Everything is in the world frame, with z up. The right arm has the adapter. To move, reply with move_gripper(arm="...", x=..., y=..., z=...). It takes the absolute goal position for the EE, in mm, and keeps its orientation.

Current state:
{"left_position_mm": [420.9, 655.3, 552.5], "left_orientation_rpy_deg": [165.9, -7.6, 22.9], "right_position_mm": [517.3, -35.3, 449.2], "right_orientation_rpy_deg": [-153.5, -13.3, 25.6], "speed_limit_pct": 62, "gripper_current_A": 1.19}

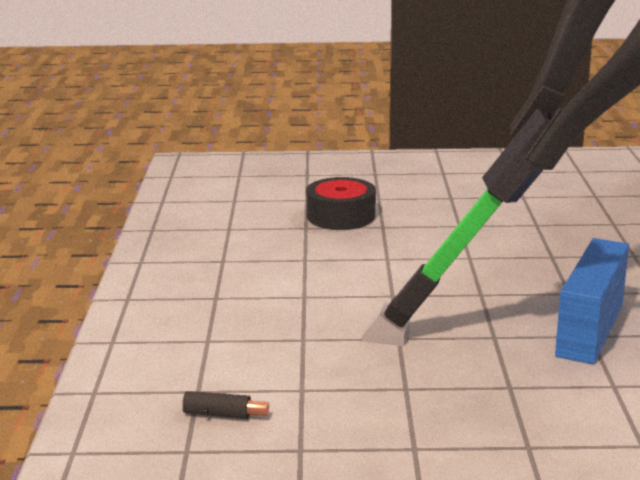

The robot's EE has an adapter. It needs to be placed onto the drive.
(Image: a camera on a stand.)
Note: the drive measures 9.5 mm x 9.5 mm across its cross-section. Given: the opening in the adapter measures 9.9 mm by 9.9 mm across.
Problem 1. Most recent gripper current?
1.19 A
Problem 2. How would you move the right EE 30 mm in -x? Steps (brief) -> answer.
Now at [517.3, -35.3, 449.2]
Move by [-30.0, 0.0, 0.0]
x: 517.3 - 30.0 = 487.3
y: -35.3 + 0.0 = -35.3
z: 449.2 + 0.0 = 449.2
Final answer: move_gripper(arm="right", x=487.3, y=-35.3, z=449.2)
